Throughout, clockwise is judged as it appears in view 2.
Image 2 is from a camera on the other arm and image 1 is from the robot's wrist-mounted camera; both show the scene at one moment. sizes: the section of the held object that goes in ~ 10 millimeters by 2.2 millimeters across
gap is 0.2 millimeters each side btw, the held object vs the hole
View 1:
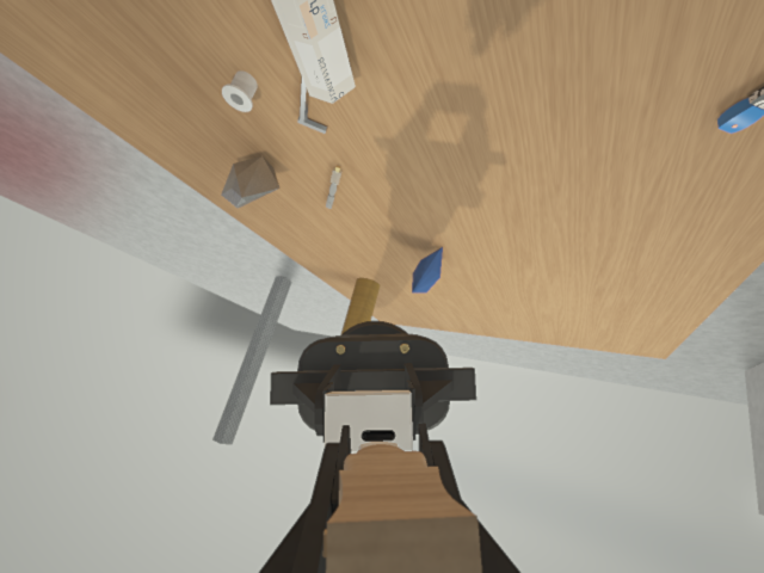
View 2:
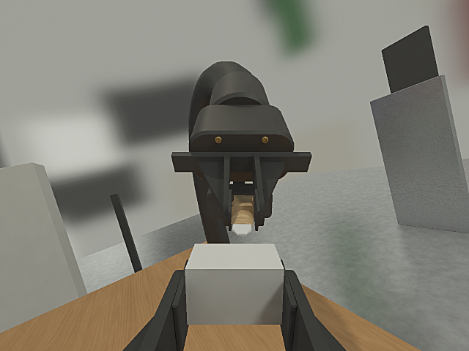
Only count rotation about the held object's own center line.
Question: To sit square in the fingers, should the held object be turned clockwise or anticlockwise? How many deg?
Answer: 0°
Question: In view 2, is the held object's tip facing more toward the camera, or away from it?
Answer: Toward
